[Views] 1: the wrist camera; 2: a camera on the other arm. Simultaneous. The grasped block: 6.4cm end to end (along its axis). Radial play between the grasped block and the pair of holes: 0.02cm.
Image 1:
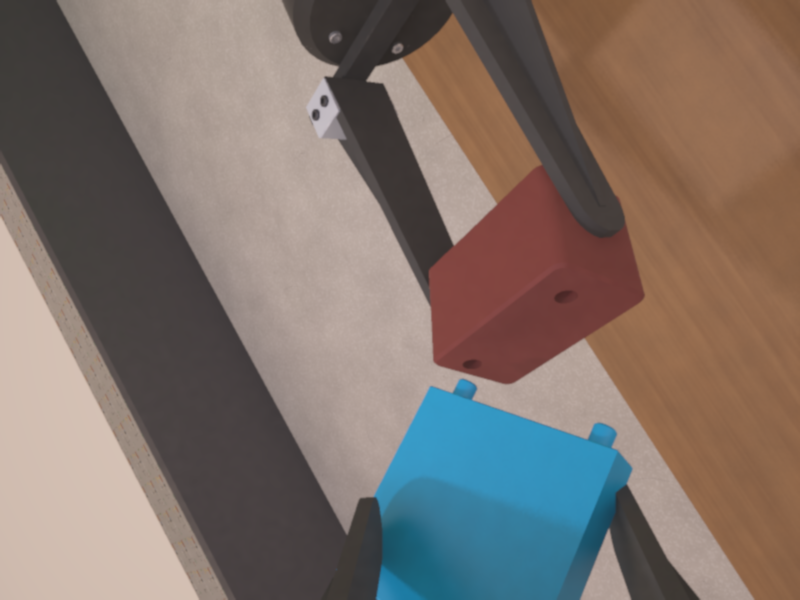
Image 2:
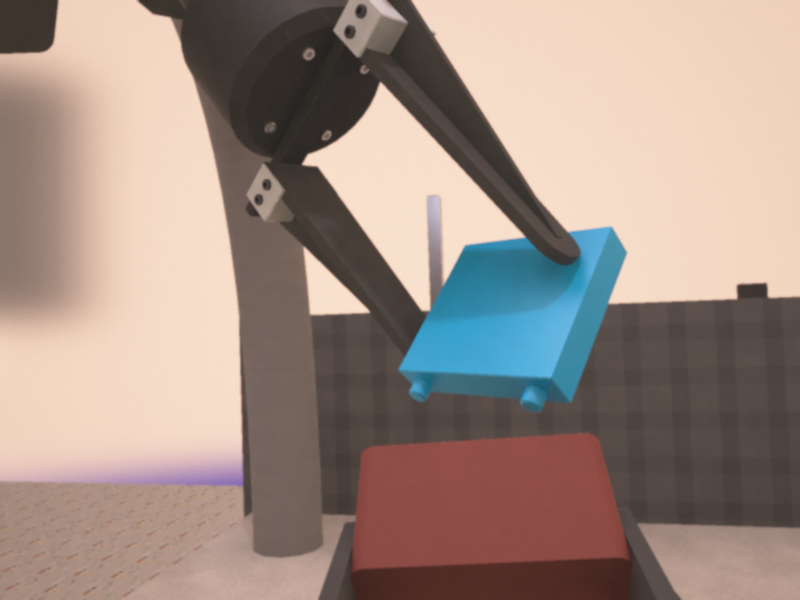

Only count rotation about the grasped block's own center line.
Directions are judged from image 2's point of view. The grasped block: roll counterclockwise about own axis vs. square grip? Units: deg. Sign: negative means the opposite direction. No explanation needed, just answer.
-28
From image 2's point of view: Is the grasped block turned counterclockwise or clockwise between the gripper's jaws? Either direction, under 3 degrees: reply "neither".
clockwise
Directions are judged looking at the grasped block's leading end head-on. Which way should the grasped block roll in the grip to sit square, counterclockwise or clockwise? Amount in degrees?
28 degrees counterclockwise
